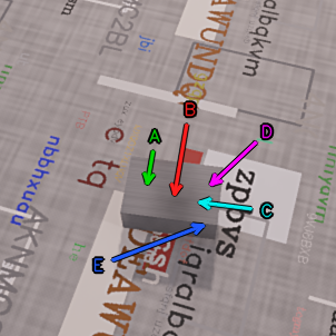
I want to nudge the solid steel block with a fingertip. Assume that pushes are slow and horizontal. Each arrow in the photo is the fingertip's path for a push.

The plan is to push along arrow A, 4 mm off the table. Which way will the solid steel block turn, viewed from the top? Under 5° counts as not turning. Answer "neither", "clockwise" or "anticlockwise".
anticlockwise

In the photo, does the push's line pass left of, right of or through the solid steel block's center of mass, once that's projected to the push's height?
Left of it

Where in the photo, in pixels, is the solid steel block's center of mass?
(172, 197)
